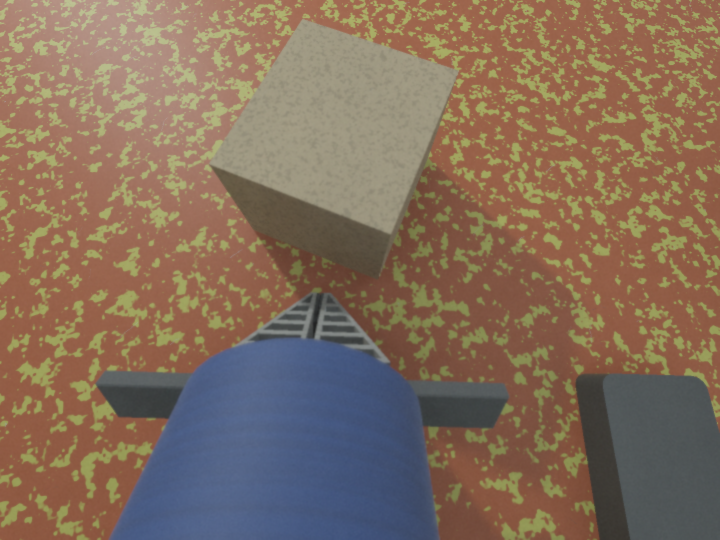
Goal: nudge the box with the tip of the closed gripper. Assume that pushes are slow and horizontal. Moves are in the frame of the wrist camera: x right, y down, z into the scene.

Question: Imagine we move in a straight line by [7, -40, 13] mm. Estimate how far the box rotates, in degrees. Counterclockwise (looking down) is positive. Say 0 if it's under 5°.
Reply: 0
